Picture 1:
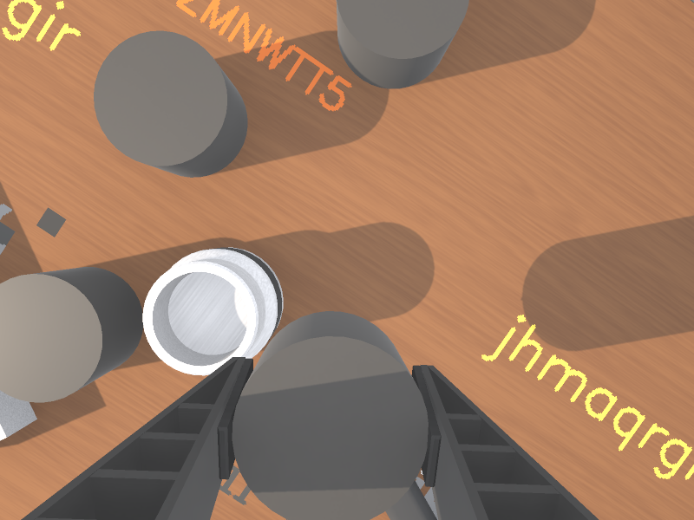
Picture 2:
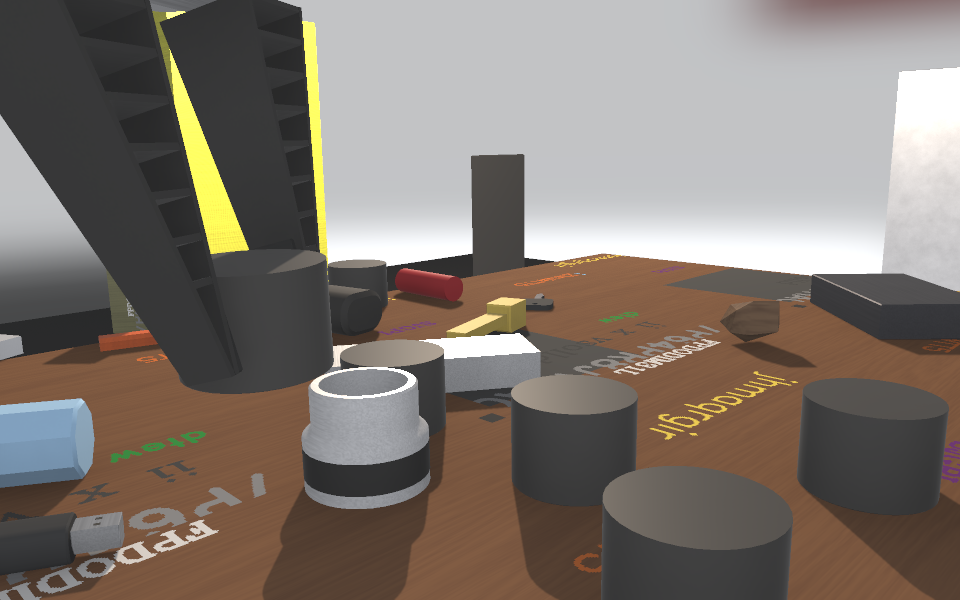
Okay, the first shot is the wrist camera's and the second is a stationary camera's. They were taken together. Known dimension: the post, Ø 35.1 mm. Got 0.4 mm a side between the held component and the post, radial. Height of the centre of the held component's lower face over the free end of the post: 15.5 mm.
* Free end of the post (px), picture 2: [363, 381]

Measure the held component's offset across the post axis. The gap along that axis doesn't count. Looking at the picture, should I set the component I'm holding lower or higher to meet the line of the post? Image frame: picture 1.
higher

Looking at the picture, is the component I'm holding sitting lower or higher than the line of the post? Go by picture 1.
lower
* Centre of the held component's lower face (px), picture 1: [330, 385]
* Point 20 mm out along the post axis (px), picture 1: [175, 333]
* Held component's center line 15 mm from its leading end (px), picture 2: [253, 315]
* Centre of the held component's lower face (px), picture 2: [258, 368]
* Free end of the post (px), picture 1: [199, 319]
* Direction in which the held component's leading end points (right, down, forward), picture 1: [-0.04, -0.05, 1.00]
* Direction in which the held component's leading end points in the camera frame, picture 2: [0.03, 0.97, 0.23]
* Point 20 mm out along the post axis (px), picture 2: [360, 321]
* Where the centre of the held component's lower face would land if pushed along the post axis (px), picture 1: [332, 368]
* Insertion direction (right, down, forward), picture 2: [0.01, 0.98, 0.20]

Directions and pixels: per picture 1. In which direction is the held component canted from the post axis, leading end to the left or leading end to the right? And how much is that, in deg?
2° left
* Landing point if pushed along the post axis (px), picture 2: [262, 422]
